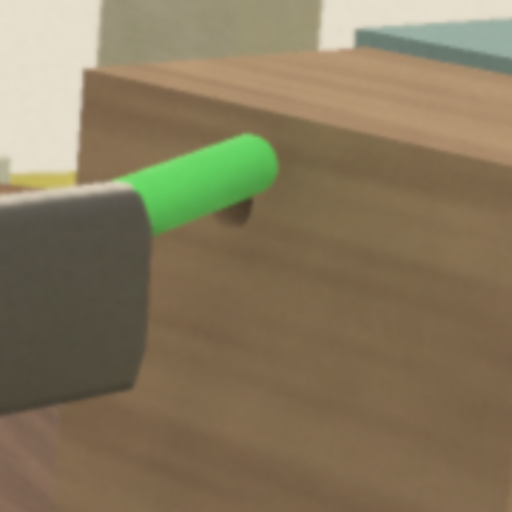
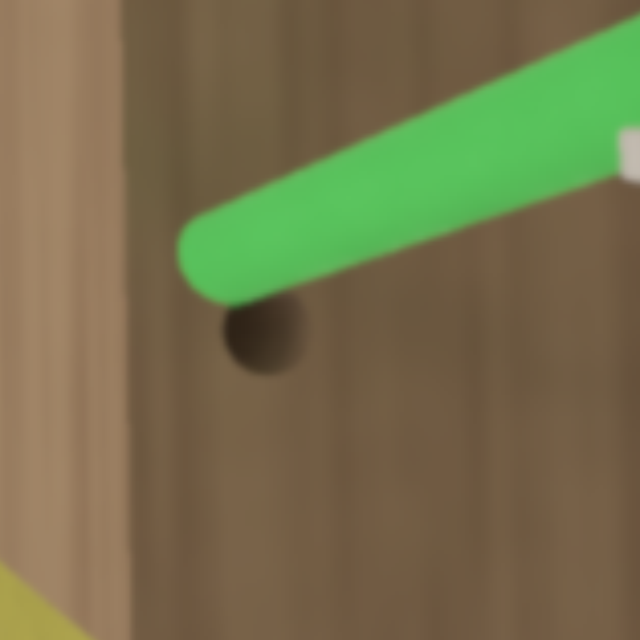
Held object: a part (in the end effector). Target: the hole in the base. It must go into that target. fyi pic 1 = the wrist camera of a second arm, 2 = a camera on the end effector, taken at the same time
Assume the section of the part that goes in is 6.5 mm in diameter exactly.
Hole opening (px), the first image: (230, 198)
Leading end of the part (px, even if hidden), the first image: (251, 164)
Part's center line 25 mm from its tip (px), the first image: (152, 201)
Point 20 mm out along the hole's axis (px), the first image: (99, 216)
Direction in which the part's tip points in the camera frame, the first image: [0.42, -0.11, 0.90]
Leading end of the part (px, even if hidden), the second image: (219, 259)
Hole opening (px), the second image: (267, 330)
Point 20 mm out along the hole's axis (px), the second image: (446, 392)
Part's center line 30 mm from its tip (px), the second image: (491, 151)
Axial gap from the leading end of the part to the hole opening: 3.3 mm
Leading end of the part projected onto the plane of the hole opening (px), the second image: (196, 253)
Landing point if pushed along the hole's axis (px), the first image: (271, 161)
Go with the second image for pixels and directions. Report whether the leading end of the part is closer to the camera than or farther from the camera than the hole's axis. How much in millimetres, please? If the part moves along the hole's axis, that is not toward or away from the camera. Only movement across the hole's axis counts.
Closer, 6.8 mm
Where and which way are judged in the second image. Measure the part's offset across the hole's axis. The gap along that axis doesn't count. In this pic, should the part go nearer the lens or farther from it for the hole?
Farther
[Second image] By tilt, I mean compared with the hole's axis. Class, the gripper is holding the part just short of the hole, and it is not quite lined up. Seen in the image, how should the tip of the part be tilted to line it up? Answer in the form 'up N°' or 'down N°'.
up 19°
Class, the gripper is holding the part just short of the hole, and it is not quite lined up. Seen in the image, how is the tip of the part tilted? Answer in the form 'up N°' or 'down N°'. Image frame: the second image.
down 19°
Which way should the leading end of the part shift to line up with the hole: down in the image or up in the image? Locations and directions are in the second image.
Down
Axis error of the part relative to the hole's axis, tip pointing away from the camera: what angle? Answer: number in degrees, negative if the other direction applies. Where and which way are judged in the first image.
19
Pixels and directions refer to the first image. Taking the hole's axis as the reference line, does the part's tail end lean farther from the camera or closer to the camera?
Closer
